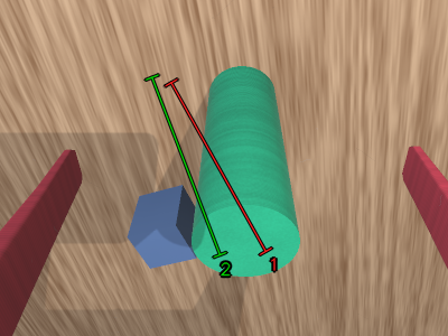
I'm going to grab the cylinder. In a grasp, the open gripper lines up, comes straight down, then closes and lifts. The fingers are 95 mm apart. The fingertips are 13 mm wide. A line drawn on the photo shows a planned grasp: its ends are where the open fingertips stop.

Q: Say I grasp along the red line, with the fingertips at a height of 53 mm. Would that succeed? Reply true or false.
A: true
